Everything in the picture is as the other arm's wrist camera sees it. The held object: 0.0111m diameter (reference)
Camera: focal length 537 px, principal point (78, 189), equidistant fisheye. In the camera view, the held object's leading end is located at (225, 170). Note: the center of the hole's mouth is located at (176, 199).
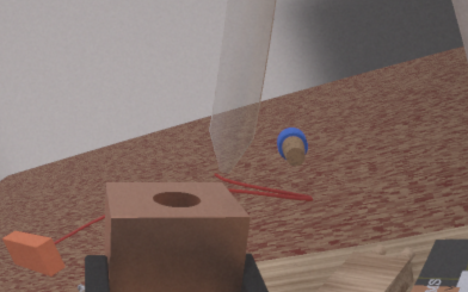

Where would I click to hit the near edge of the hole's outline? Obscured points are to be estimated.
(175, 207)

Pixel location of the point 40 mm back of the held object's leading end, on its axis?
(250, 10)

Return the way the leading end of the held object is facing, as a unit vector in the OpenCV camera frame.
[-0.05, 0.89, 0.45]

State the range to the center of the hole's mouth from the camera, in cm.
15.4 cm

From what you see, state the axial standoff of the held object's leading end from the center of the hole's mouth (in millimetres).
14 mm

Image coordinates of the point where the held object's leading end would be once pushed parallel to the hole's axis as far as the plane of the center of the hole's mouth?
(220, 221)

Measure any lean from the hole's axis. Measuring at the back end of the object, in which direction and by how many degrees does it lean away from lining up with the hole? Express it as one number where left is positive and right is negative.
-5.1°

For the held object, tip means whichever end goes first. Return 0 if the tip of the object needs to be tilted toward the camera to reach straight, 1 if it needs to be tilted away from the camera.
0

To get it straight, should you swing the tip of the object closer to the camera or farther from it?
closer

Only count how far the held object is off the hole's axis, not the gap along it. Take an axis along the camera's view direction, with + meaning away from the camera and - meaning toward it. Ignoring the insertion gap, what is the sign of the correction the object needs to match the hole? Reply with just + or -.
+

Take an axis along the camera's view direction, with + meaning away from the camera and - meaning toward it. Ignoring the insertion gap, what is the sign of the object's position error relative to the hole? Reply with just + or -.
-
